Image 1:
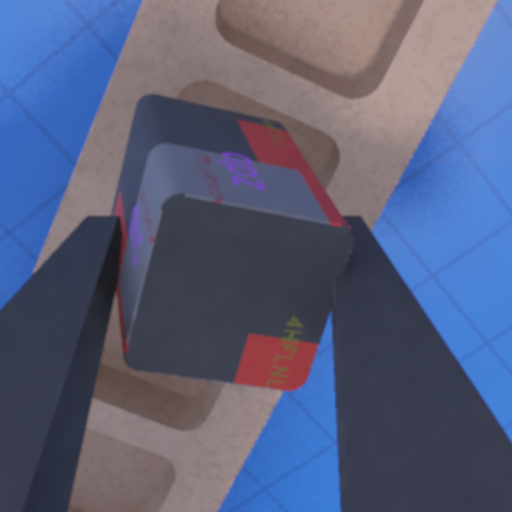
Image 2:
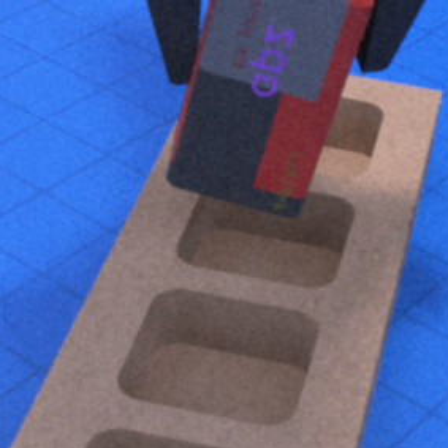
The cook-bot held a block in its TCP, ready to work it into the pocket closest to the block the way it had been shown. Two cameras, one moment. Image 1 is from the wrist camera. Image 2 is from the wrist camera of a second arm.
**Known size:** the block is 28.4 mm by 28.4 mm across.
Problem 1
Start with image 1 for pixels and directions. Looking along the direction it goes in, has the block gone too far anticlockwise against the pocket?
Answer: Yes

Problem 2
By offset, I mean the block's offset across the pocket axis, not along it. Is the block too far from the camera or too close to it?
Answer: Too close to the camera, by 4 mm.

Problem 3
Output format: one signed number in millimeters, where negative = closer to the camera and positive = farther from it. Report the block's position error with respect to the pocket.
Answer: -4

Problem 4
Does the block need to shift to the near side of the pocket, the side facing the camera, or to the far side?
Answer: far

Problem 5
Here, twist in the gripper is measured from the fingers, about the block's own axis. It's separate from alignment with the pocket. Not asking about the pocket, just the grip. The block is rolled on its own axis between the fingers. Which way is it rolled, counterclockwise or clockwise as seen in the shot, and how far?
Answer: Clockwise, 17°

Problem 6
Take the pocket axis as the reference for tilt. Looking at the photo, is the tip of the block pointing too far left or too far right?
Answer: It's pointing too far left.

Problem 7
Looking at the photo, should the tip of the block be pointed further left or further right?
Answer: It should be pointed further right.

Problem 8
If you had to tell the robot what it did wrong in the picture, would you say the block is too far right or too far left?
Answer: I'd say it's too far left.

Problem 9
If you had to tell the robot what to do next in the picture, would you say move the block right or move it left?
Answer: I'd say move it right.

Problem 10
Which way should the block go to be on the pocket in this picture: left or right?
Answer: right
